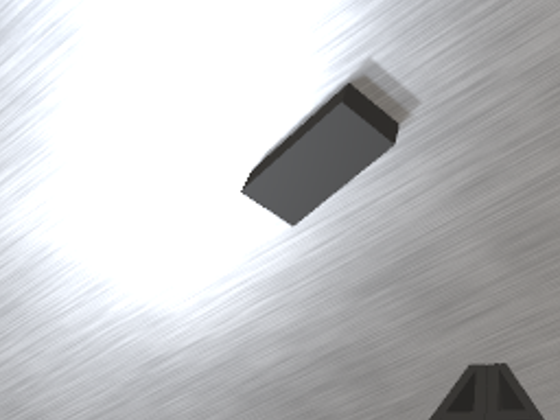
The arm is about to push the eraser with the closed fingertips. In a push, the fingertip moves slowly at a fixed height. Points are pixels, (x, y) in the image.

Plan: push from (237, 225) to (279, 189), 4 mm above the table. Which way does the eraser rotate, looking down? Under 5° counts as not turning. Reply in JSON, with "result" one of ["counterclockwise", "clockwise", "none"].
{"result": "none"}
